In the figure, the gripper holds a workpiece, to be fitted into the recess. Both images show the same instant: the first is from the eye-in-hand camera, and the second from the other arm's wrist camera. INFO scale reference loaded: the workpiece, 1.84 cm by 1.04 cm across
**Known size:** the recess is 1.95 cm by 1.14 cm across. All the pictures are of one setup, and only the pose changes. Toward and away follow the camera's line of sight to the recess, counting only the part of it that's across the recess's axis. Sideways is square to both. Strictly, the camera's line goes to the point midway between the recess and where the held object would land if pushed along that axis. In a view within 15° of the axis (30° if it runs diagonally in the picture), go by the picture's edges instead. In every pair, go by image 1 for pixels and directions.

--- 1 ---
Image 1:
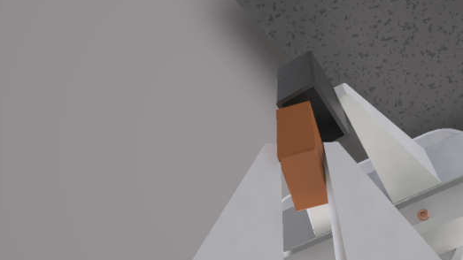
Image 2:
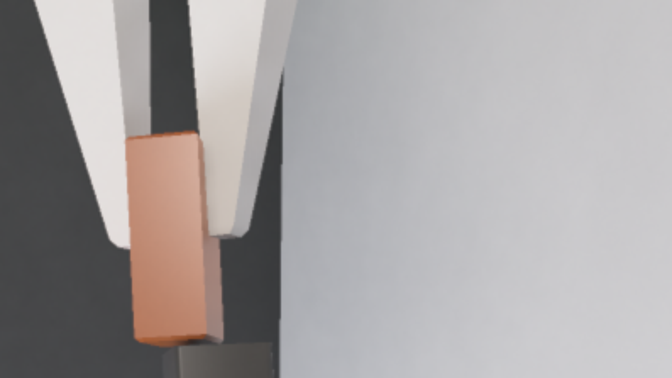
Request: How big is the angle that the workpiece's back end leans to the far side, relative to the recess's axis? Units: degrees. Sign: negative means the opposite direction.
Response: +0.7
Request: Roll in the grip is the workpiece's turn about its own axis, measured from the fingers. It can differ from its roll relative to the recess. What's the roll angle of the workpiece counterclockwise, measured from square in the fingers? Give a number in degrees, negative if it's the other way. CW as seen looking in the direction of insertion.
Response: +15.8
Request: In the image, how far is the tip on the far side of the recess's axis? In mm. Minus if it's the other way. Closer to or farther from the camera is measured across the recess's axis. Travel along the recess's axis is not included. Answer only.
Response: +2.5
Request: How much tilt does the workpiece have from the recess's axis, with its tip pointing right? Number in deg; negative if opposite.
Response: -0.5
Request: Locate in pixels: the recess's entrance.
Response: [313, 120]

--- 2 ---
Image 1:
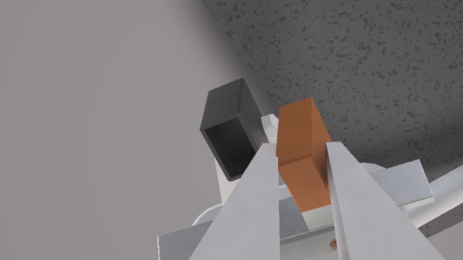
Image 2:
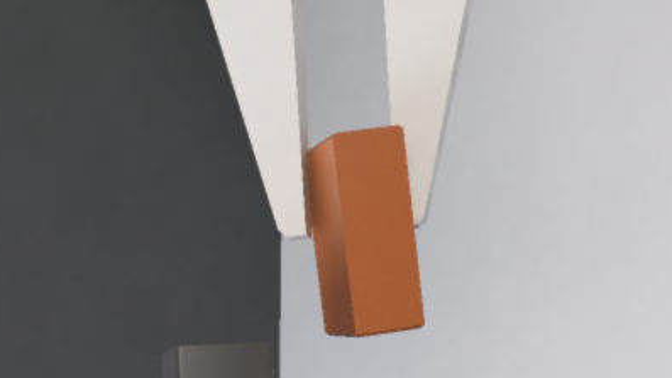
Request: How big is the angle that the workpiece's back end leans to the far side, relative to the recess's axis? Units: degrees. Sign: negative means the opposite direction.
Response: +7.2
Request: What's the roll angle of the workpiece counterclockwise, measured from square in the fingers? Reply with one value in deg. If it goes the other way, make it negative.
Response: +22.5
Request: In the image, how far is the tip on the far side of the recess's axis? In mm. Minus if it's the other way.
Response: -9.4
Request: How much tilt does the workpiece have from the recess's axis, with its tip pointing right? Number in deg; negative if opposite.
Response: +3.1
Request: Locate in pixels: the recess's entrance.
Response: [234, 148]

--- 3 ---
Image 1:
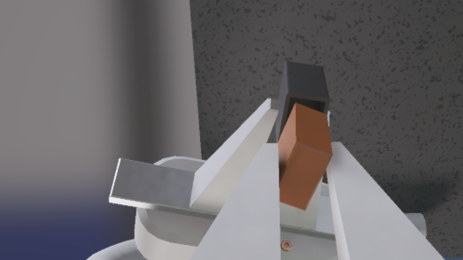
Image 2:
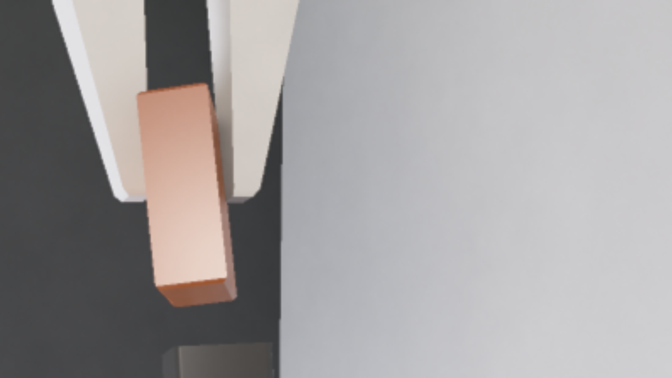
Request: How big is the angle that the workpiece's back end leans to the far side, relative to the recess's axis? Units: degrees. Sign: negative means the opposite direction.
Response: -4.1
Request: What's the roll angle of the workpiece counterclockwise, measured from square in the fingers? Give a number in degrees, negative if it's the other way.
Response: -22.6
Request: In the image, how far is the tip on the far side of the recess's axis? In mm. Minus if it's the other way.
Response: -2.0
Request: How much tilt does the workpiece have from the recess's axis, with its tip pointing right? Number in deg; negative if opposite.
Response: +1.5
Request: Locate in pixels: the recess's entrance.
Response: [302, 126]

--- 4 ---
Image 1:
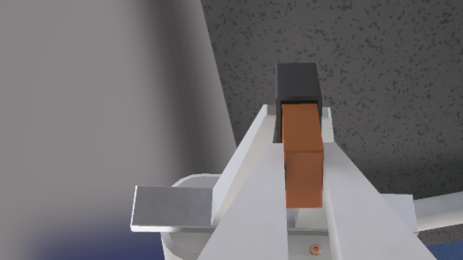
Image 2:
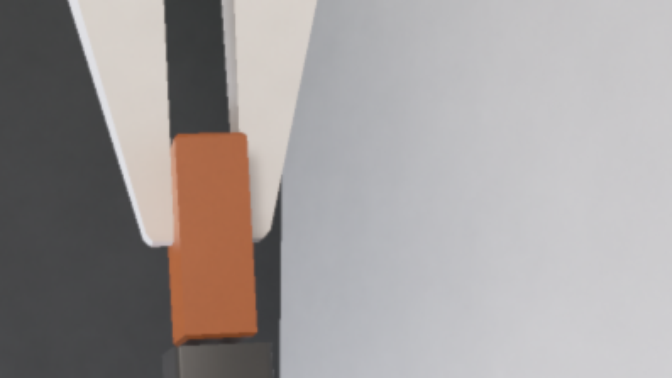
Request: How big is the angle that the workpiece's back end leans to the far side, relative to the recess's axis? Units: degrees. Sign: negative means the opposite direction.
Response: 0.0
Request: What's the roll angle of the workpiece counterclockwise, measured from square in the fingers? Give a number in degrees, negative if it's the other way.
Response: 0.0
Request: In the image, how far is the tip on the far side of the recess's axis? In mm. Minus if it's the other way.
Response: 0.0
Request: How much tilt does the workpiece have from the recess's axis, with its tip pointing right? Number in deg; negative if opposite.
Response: 0.0
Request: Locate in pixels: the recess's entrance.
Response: [299, 128]

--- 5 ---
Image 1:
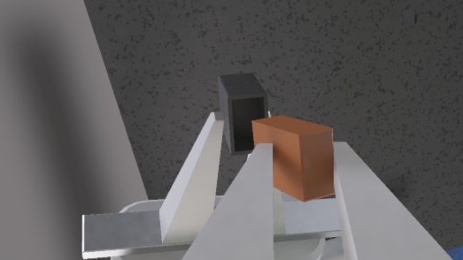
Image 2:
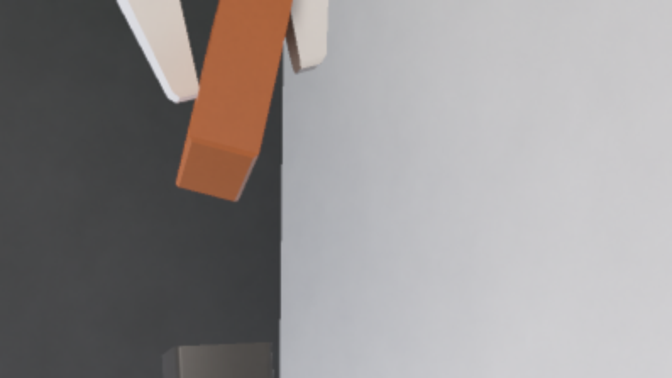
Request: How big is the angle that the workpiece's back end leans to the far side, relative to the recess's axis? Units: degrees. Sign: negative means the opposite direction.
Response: -2.4
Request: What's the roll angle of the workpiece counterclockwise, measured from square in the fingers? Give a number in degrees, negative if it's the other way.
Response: +4.5
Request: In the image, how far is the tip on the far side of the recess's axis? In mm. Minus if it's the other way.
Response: -1.2
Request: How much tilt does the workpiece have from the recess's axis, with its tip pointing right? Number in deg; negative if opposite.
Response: -18.9
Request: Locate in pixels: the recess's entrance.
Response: [249, 124]

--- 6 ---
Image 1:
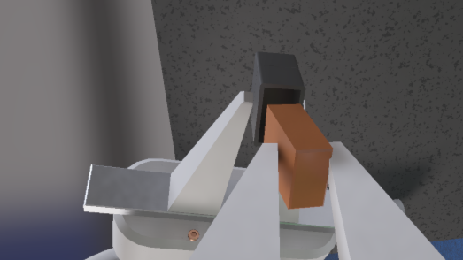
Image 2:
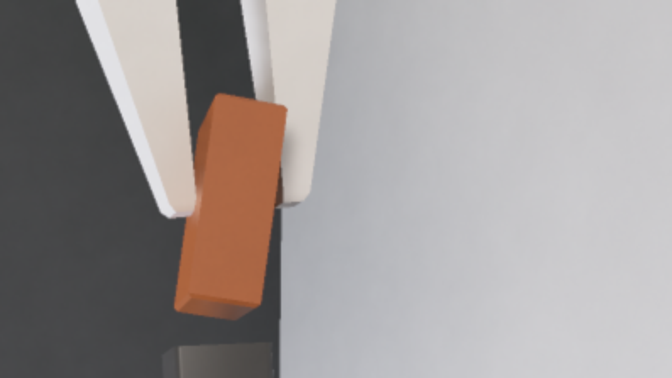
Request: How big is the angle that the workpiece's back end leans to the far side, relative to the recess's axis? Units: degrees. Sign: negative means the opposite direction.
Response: +2.4
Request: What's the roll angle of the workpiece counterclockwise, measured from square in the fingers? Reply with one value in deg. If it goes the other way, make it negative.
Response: -6.7
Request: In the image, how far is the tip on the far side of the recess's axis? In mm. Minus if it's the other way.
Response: +1.9
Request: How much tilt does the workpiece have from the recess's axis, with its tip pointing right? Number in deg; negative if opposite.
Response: -10.9
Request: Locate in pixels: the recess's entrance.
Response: [278, 117]
